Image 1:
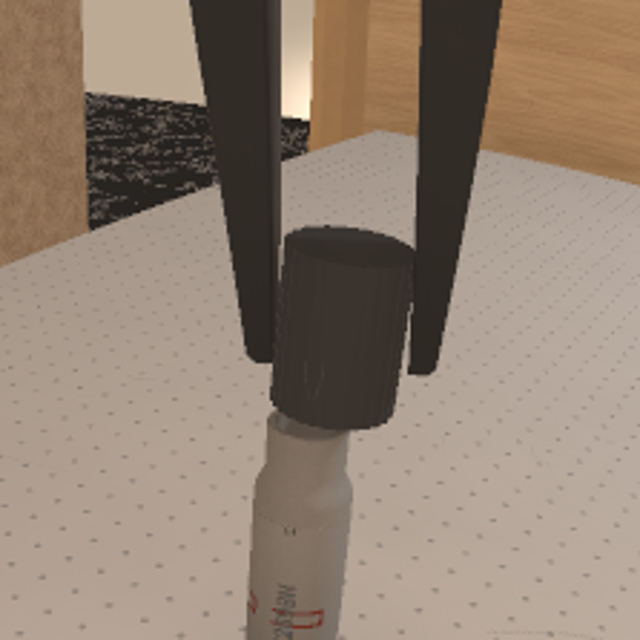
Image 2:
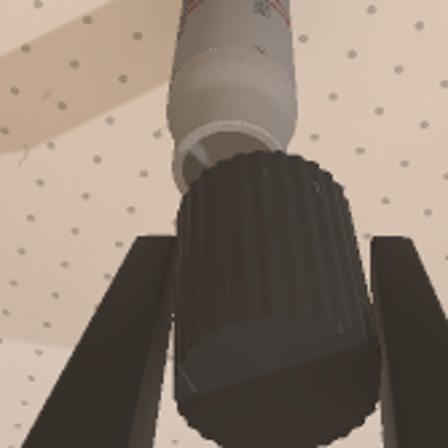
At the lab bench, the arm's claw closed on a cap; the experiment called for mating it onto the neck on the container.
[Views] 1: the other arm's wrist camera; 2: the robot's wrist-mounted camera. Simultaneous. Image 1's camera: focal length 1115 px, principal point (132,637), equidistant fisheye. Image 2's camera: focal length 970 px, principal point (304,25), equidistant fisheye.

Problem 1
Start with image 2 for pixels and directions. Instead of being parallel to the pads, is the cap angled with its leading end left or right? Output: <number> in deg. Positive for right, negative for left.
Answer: -5

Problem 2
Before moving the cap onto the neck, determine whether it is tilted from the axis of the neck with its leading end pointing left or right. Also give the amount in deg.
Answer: left, 3°

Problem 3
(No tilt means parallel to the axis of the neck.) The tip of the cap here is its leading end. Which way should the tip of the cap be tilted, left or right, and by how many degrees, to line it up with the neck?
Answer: Right, 3 degrees

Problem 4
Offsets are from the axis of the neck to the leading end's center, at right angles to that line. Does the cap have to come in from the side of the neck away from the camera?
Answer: Yes

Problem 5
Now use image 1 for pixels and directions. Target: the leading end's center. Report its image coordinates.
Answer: (331,402)

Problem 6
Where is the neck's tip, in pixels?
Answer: (308,421)

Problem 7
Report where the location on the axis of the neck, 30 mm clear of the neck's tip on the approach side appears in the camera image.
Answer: (318,270)

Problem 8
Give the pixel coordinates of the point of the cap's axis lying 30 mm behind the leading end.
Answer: (351,246)

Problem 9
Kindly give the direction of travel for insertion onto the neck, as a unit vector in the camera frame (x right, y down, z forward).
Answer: [0.01, 0.80, 0.61]

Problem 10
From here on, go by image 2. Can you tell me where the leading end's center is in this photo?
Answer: (263,222)

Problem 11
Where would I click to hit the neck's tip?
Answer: (230,171)

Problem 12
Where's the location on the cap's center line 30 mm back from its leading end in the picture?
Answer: (279,389)

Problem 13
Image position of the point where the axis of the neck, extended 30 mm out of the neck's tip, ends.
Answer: (225,323)

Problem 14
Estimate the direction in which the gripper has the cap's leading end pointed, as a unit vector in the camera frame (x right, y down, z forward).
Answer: [-0.09, -0.43, 0.90]

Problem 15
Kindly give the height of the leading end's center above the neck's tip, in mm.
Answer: 6.4 mm

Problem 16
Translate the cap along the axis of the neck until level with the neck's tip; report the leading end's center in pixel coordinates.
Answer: (263,194)

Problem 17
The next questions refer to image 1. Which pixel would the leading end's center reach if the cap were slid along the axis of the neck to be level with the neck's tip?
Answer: (329,433)
